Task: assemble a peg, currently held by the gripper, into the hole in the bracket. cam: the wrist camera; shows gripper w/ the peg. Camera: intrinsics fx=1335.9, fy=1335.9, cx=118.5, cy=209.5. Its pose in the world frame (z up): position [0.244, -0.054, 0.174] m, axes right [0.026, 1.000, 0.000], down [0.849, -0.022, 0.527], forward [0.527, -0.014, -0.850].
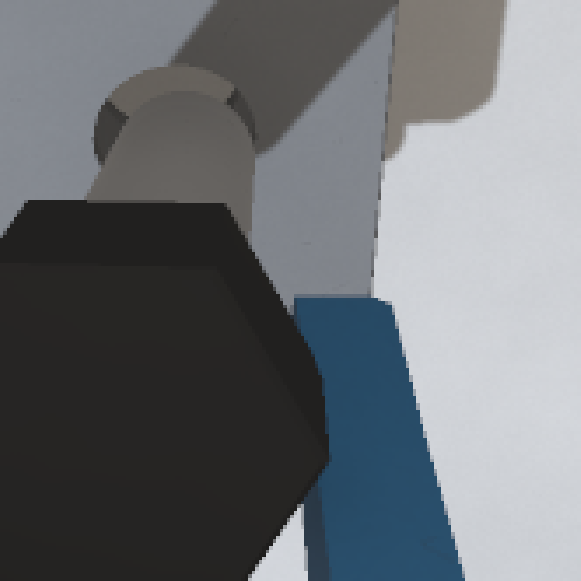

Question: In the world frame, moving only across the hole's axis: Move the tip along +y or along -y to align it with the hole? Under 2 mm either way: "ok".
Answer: ok
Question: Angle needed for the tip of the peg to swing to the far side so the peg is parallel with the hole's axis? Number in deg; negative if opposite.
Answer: -17
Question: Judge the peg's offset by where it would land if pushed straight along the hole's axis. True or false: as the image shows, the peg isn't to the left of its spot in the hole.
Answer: True
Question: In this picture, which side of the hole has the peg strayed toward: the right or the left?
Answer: It has strayed toward the right.
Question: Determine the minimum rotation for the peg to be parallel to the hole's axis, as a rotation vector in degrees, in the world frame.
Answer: [-6, 17, 0]
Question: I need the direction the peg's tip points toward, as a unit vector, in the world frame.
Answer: [0.28, 0.10, -0.95]
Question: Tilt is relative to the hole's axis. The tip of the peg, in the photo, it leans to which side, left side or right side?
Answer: right
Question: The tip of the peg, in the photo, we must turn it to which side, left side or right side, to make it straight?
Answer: left
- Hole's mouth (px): (174, 138)
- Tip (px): (185, 159)
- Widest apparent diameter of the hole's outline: 163 px
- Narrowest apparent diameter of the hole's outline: 142 px
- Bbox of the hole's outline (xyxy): [93, 65, 256, 207]
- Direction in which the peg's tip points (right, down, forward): [0.11, -0.26, 0.96]
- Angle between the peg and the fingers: 35°
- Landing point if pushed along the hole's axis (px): (183, 136)
